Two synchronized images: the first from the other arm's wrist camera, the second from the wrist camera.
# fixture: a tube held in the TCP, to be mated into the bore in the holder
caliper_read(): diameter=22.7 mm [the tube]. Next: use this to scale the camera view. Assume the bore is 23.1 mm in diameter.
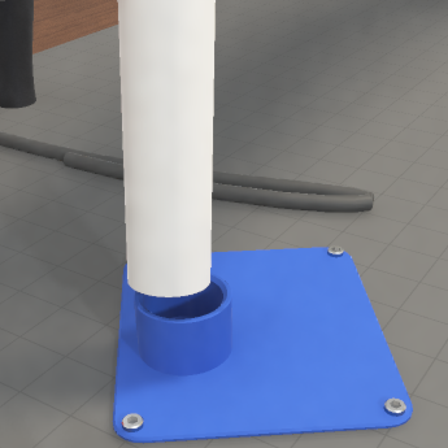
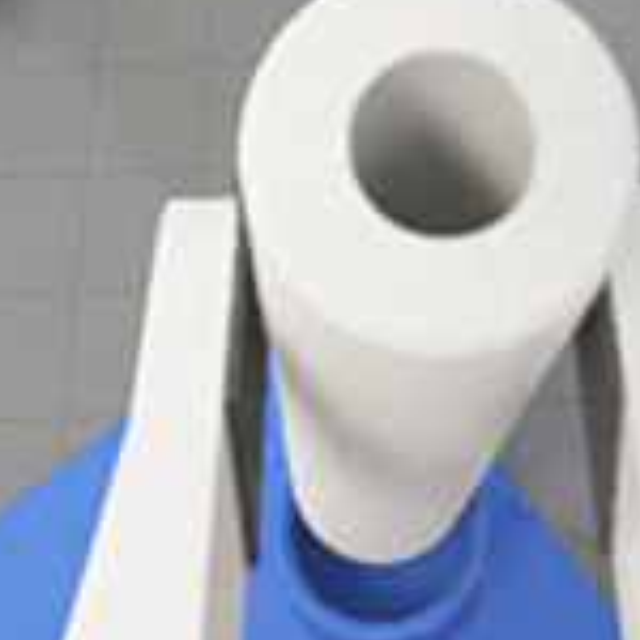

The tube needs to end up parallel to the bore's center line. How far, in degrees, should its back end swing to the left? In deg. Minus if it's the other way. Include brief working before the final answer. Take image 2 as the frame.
Tip at (381, 463)
50 mm back along its center line: (393, 399)
If it were straight, that would be at (366, 325)
The difference has a component of 27.0 px to the right
At about 9.74 px/mm, that's 27.0 / 9.74 = 2.8 mm
Its back end leans asin(2.8 / 50) = 3° that way, so its tip points to the left
=> +3
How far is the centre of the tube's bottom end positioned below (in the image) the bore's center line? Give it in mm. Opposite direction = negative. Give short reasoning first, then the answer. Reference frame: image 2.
Tip at (381, 463), bore at (379, 522)
Gap along the axis ≈ 7.3 mm
Pushed straight in, it lands at (382, 479)
Its miss has a component of 43.1 px toward the top of the picture
Scale that way ≈ 8.22 px/mm
Offset = 43.1 / 8.22 = 5.2 mm
=> -5.2
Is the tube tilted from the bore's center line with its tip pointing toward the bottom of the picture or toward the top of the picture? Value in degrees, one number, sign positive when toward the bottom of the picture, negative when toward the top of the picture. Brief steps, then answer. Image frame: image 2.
Tip at (381, 463)
50 mm back along its center line: (393, 399)
If it were straight, that would be at (366, 325)
The difference has a component of 72.2 px toward the bottom of the picture
At about 9.85 px/mm, that's 72.2 / 9.85 = 7.3 mm
Its back end leans asin(7.3 / 50) = 8° that way, so its tip points toward the top of the picture
=> -8
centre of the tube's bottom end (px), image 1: (169, 279)
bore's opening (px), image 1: (182, 293)
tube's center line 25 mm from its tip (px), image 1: (168, 191)
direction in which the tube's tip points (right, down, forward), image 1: [-0.03, 0.90, 0.44]
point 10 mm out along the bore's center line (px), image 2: (377, 501)
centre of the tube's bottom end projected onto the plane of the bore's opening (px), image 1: (170, 301)
